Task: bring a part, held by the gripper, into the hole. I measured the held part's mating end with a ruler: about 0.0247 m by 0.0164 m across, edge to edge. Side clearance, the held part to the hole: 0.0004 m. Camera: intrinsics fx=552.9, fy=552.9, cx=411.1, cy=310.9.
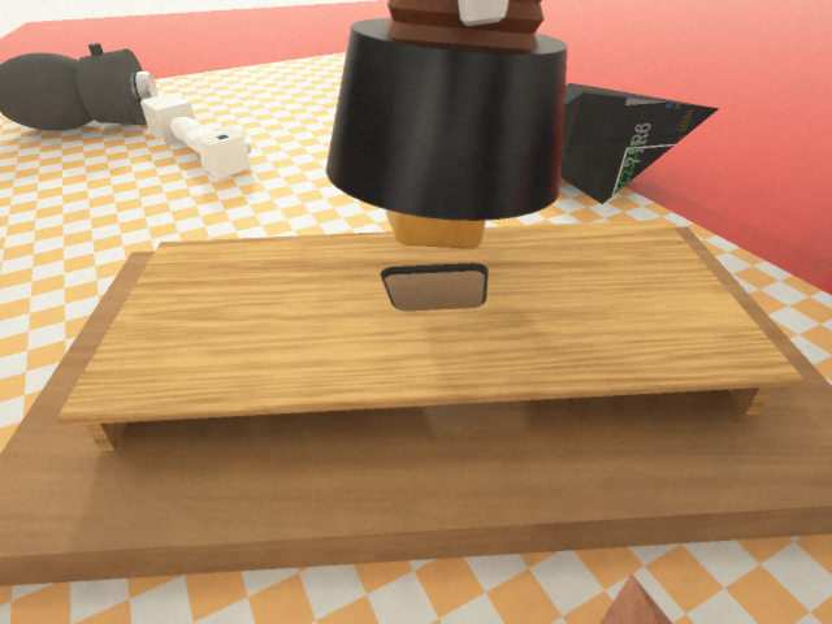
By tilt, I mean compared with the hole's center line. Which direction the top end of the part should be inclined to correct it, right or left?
It should be inclined to the left.
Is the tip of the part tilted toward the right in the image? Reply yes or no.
no
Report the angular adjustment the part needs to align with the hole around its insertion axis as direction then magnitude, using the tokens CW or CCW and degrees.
CCW 2.2
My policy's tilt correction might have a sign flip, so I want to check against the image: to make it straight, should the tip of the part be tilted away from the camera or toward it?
The tip should be tilted away from the camera.
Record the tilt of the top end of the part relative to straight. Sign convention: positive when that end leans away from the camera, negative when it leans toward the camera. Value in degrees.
3.3°
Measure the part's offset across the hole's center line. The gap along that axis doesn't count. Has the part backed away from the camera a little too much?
Yes
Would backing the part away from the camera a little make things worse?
Yes
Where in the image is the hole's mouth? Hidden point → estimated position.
(436,286)
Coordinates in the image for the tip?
(436,231)
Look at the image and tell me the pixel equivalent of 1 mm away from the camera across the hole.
2.4
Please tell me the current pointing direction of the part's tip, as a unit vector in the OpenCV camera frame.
[-0.08, 0.82, 0.57]
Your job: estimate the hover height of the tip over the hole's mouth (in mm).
12 mm
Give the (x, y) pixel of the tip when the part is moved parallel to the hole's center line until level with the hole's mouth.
(436,274)
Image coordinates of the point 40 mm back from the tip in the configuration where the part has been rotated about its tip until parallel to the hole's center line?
(438,49)
